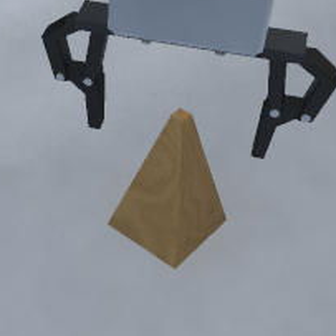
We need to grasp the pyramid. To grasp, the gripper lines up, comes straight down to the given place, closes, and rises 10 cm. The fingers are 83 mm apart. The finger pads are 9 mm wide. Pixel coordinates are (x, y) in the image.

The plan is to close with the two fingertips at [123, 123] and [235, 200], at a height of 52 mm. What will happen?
It's held firmly, and lifts cleanly.
